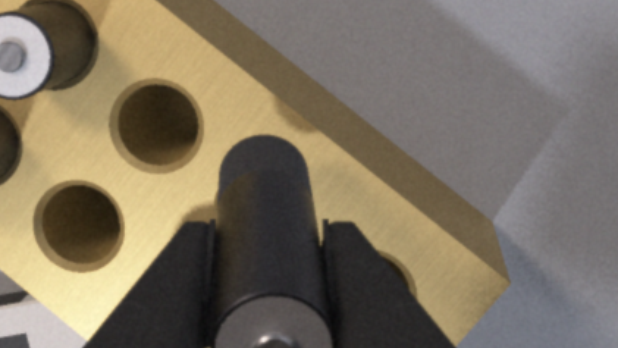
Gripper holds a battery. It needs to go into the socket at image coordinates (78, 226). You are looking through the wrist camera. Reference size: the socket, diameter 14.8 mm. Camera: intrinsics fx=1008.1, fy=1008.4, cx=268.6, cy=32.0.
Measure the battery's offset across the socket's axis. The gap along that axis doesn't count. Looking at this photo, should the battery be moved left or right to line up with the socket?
It should be moved left.
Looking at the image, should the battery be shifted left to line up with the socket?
Yes
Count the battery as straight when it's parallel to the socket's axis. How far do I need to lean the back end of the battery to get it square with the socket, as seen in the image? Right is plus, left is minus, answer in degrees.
-9°
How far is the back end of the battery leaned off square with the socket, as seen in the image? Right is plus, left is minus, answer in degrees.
9°
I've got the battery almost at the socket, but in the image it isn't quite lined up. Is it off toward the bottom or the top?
top
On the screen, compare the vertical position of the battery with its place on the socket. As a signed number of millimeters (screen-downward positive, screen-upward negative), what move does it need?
+14.6 mm
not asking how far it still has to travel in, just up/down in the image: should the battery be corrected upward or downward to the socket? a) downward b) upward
a
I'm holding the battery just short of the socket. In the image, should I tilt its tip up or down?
Down
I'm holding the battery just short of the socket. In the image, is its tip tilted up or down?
Up
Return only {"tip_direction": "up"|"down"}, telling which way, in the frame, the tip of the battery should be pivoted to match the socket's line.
{"tip_direction": "down"}
